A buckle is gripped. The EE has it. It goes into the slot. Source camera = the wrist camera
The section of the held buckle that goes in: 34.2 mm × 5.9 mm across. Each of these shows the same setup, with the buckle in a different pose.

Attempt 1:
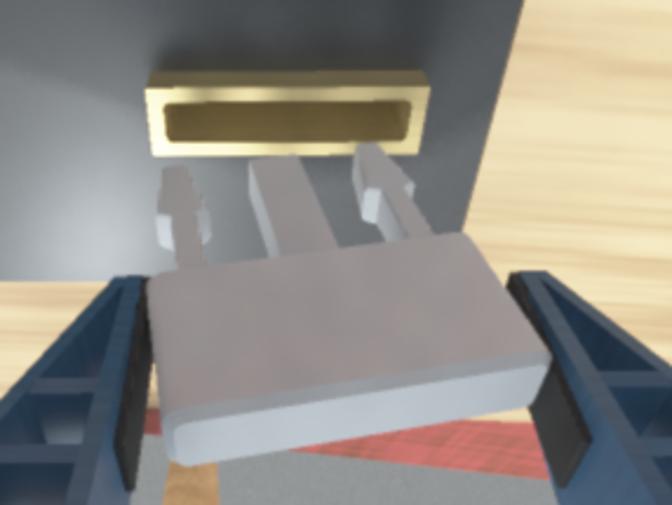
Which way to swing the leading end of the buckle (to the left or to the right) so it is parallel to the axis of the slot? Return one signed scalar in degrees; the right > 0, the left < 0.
+10.5

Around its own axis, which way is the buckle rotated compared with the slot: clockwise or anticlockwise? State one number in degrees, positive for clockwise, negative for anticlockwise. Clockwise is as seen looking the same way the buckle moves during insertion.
-0.6

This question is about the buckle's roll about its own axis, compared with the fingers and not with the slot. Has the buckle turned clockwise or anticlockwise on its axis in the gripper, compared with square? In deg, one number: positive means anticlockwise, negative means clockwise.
0.0

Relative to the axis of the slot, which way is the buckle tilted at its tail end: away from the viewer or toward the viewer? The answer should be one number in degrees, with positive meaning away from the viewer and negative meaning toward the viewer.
+0.9
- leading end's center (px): (272, 172)
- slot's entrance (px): (286, 122)

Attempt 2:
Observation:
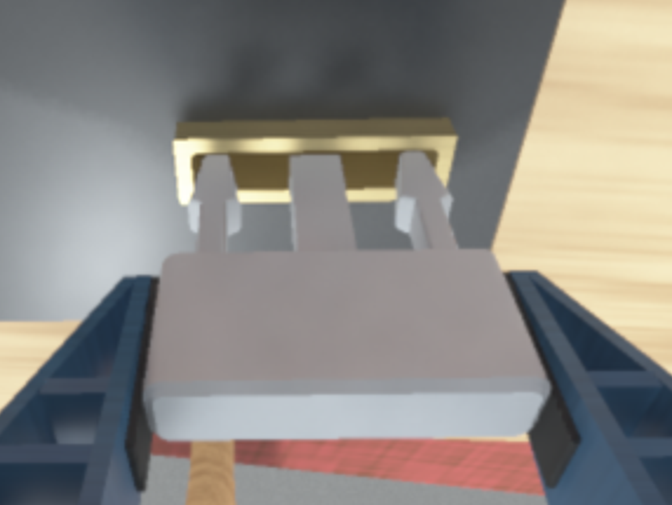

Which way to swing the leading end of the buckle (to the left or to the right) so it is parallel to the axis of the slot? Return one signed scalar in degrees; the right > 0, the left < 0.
0.0

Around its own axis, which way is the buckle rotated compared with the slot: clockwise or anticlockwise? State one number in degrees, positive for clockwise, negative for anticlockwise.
0.0

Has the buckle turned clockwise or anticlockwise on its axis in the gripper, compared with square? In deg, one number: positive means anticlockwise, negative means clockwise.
0.0

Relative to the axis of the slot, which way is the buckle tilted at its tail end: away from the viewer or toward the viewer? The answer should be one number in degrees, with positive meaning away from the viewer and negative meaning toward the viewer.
0.0
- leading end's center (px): (313, 171)
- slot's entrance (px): (313, 171)

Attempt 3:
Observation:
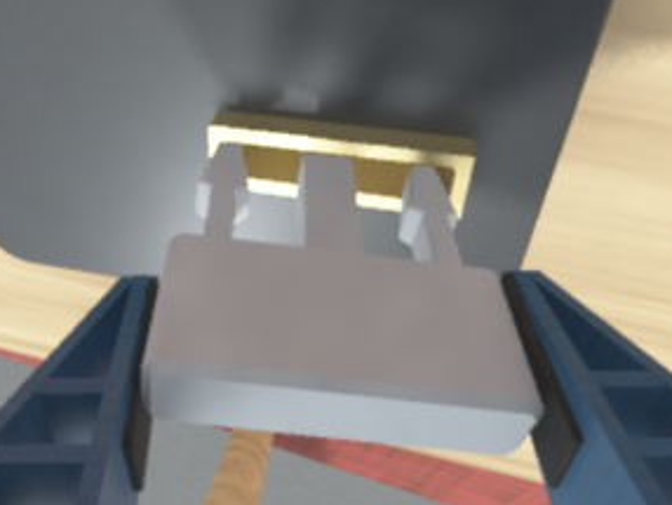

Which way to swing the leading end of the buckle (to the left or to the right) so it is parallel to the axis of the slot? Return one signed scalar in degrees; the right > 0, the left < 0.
+11.9

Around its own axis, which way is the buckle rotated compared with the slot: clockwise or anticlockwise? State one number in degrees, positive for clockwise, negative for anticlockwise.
+7.8

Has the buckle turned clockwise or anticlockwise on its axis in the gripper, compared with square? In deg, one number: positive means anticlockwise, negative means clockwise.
-7.8

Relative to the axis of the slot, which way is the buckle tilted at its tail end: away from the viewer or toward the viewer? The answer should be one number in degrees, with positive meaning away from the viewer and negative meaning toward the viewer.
-2.7
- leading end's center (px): (323, 171)
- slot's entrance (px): (333, 172)

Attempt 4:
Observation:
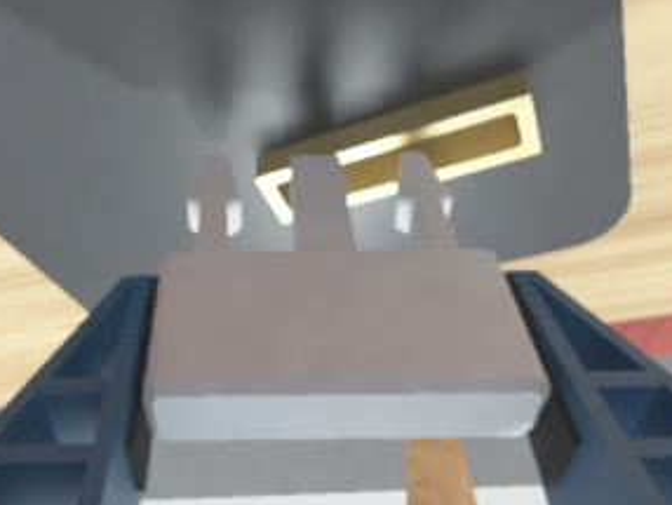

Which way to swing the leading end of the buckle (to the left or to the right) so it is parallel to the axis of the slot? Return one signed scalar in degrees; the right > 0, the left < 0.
+5.2

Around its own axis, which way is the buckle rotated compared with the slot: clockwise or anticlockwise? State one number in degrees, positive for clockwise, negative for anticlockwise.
+24.8

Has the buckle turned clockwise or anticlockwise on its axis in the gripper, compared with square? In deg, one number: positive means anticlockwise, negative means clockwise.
0.0

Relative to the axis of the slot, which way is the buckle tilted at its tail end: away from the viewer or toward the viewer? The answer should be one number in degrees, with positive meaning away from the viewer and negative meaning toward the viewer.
-10.5
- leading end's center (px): (313, 171)
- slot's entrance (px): (392, 166)
